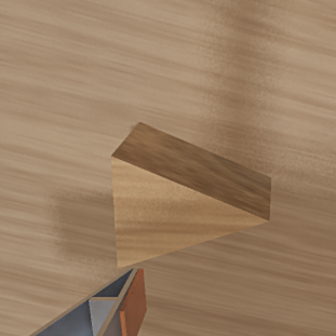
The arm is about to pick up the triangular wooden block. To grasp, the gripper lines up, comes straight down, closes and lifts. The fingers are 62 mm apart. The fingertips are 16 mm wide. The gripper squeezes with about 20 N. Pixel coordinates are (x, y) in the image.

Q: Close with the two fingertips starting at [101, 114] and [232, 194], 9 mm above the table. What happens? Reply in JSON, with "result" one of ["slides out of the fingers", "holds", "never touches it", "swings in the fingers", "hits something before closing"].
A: {"result": "hits something before closing"}
